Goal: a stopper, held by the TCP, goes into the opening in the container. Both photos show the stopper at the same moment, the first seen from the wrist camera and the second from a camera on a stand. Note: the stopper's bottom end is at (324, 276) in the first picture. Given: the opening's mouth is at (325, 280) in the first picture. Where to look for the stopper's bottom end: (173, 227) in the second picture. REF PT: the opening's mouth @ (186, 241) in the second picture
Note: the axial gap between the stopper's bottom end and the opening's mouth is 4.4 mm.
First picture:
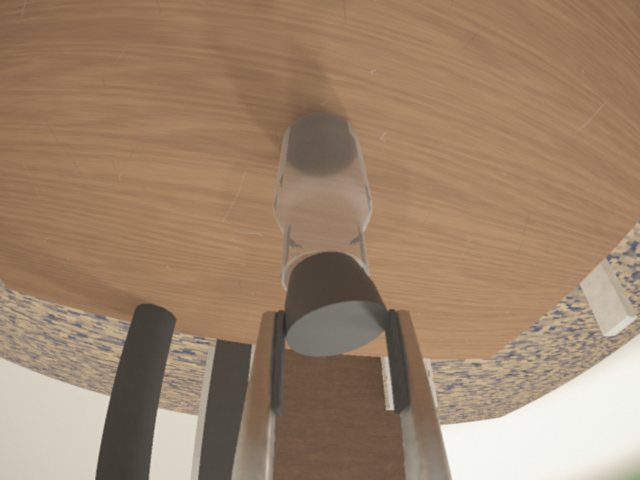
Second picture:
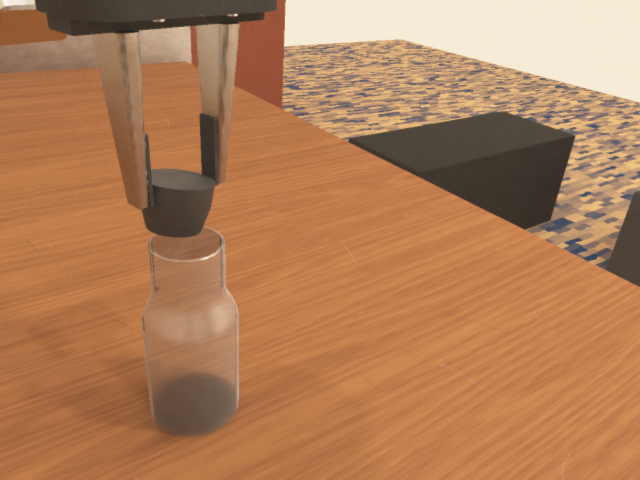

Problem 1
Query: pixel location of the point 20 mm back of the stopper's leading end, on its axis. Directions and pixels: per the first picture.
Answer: (336, 323)

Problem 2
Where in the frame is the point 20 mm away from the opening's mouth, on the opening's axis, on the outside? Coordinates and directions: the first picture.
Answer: (326, 325)

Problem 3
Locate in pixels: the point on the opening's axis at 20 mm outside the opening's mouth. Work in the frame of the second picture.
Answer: (184, 202)

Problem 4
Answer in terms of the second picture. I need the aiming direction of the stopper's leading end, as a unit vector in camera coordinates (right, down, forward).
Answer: [-0.16, 0.93, 0.34]

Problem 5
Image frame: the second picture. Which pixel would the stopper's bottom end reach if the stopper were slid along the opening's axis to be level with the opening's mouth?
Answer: (174, 235)

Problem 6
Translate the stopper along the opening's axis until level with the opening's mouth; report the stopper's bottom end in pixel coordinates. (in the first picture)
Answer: (324, 266)

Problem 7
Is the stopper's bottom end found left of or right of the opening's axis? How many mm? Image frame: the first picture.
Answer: Left, 0.2 mm

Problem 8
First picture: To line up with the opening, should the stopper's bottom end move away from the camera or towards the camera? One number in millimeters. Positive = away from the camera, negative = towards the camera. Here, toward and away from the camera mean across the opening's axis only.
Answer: 8.5

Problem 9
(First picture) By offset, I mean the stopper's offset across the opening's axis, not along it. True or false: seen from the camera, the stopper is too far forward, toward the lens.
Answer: True

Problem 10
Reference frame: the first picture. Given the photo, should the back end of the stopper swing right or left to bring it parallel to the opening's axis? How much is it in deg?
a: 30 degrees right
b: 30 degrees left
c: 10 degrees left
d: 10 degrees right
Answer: c

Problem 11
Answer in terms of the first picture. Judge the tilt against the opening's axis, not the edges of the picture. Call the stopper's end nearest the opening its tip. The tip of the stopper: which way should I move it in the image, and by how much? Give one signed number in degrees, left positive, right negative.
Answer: -10°

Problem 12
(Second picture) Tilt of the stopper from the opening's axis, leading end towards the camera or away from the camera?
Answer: Towards
